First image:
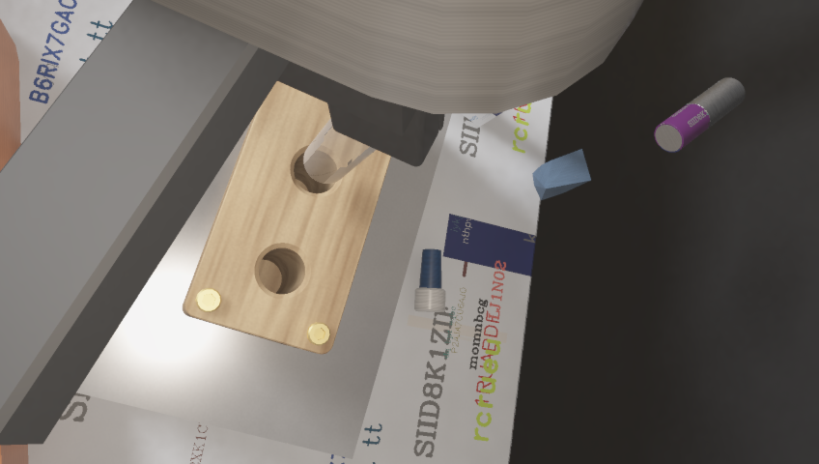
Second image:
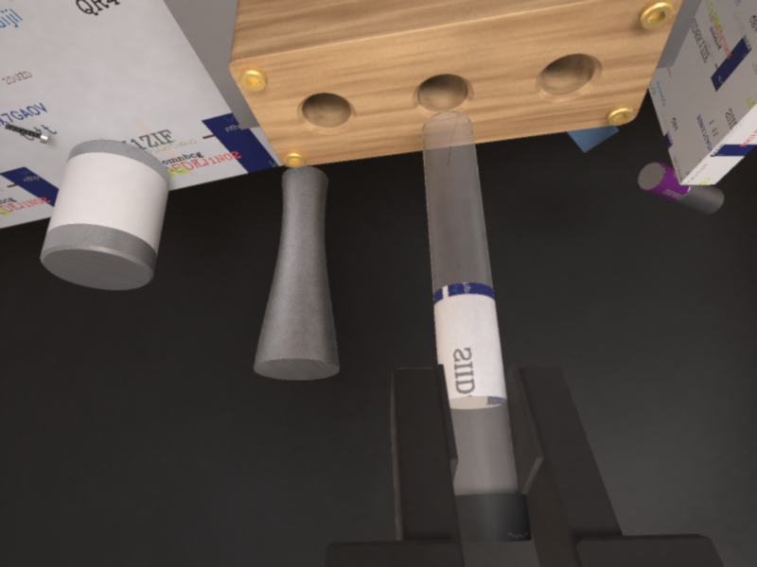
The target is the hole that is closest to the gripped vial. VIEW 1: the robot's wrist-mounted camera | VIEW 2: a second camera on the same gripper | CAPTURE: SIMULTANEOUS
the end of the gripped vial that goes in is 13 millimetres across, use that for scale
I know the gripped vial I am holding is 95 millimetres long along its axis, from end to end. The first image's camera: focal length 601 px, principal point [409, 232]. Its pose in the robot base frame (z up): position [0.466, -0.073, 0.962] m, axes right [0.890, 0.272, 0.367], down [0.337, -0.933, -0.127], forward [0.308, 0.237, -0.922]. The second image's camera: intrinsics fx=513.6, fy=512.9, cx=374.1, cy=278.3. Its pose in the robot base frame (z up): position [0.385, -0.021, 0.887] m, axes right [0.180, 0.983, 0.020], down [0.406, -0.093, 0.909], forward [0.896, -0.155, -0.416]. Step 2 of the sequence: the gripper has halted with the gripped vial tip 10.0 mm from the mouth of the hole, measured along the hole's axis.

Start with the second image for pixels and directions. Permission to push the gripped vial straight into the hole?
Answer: Yes. It's lined up and straight, so push it straight in.
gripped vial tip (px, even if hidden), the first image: [325, 162]
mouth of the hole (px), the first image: [317, 170]
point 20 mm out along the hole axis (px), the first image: [333, 154]
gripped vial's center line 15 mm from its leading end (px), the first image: [338, 149]
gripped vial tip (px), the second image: [446, 127]
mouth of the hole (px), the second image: [442, 97]
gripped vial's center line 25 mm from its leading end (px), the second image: [454, 209]
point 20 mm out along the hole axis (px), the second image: [448, 158]
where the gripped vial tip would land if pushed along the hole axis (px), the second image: [443, 97]
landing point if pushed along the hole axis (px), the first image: [317, 170]

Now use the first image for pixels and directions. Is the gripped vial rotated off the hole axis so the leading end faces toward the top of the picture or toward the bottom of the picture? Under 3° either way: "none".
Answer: none
